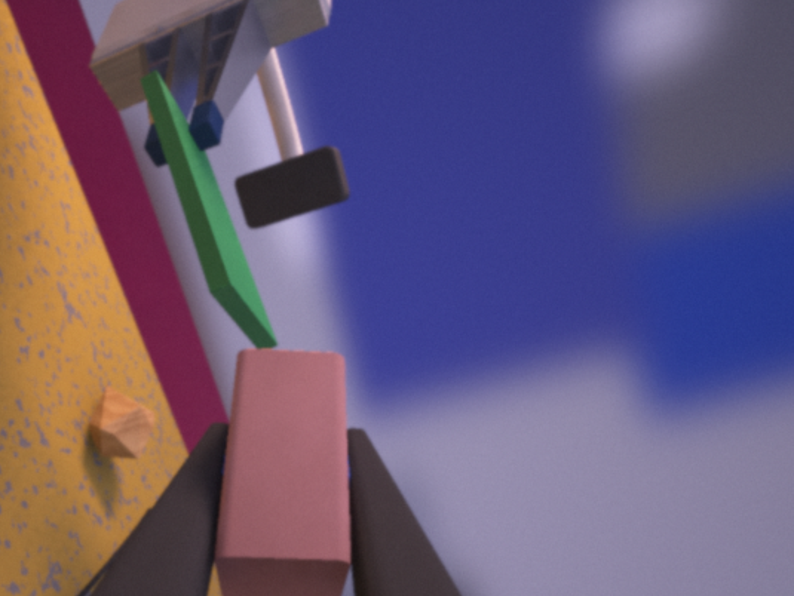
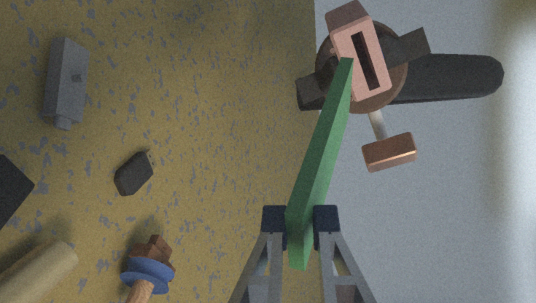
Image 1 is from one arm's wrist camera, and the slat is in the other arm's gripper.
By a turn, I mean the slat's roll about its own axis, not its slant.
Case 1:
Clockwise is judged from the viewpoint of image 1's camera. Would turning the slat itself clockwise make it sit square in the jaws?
No

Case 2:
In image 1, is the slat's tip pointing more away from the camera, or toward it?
Toward
